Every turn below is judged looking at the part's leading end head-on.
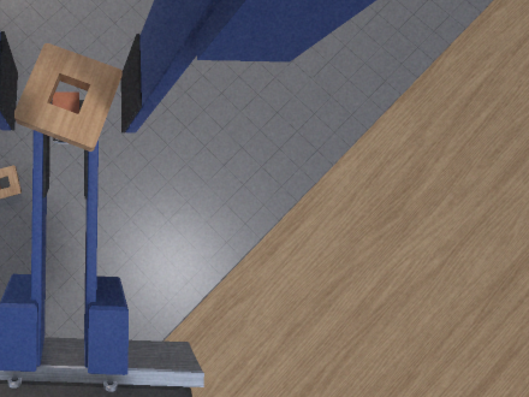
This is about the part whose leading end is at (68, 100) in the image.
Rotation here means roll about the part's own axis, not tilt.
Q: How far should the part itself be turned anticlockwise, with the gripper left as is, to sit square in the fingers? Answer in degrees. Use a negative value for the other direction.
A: -20
